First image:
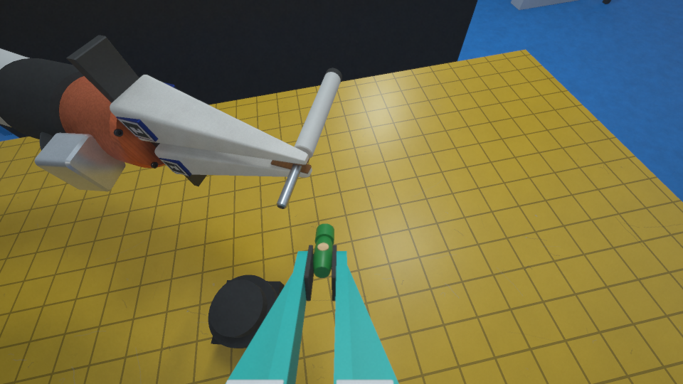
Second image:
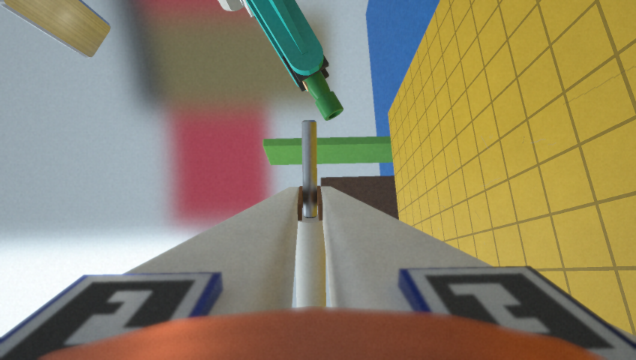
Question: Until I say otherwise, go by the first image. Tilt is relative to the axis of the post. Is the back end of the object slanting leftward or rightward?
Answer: It slants rightward.

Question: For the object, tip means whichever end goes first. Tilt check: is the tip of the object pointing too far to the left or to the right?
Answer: left

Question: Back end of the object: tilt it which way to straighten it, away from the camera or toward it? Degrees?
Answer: Away from the camera, 32°

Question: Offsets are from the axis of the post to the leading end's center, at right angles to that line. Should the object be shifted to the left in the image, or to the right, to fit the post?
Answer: It should be shifted to the left.

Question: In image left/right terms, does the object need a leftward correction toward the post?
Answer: Yes

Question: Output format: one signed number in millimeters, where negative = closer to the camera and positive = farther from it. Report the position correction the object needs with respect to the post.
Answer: -3.5
